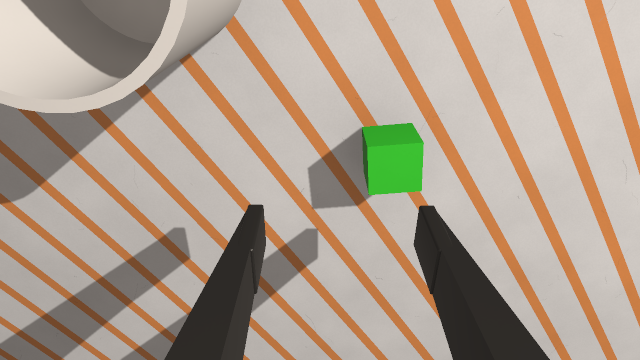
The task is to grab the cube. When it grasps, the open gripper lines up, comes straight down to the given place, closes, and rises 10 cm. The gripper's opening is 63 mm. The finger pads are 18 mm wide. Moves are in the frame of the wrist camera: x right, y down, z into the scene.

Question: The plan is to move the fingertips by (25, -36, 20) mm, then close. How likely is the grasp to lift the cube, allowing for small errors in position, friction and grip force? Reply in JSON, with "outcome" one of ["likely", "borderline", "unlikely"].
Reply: {"outcome": "likely"}
